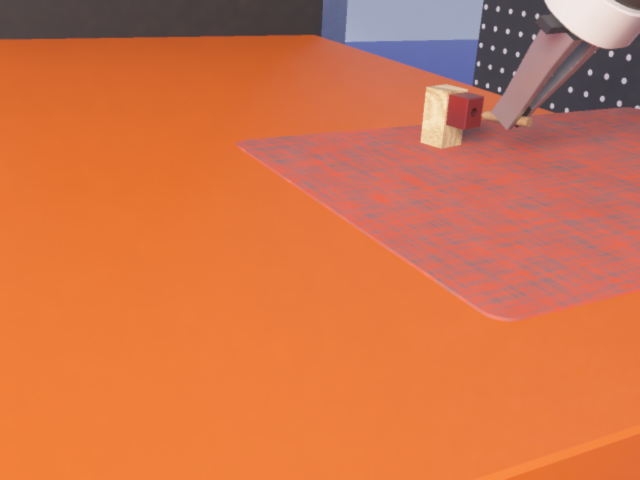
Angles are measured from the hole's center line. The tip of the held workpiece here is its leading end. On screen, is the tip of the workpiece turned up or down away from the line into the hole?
down
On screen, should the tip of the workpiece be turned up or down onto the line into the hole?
up
